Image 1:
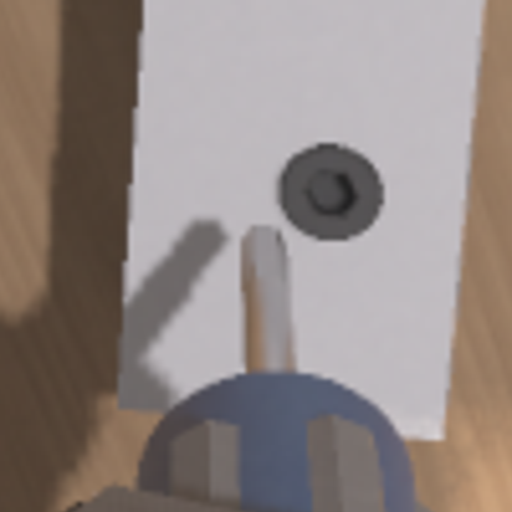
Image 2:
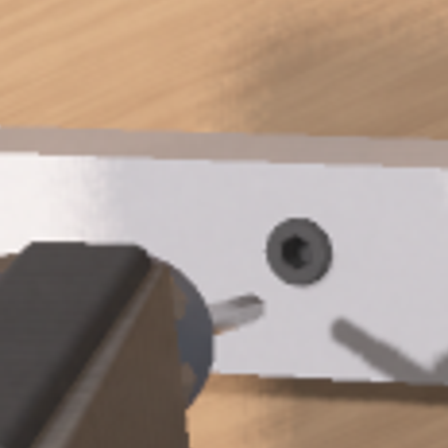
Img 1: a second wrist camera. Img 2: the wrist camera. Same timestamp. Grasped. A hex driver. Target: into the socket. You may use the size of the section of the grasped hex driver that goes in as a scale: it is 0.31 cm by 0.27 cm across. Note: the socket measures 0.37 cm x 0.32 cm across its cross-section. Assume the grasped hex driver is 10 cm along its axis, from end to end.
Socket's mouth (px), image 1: x=330, y=194
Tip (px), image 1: x=263, y=242
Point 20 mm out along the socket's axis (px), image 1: x=310, y=242
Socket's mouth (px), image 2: x=295, y=253
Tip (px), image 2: x=252, y=308
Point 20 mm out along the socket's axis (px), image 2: x=207, y=285
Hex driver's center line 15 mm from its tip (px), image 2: x=209, y=320
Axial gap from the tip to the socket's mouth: 13.8 mm
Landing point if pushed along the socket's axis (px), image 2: x=310, y=285
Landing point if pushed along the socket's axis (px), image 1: x=280, y=209
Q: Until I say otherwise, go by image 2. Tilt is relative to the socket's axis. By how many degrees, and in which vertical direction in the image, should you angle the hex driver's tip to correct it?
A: 2° up
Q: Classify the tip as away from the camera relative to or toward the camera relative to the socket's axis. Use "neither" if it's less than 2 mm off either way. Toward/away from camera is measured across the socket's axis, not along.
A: neither
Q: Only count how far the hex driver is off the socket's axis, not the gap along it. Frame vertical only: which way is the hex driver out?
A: Toward the bottom
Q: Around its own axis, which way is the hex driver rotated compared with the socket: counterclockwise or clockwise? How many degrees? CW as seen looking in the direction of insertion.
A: Hard to tell from this view: somewhere between 8 degrees clockwise and 21 degrees counterclockwise. I'd look again from closer, or from another side.
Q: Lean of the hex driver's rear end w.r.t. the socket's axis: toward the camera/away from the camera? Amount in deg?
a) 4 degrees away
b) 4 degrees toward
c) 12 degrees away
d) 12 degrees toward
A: d
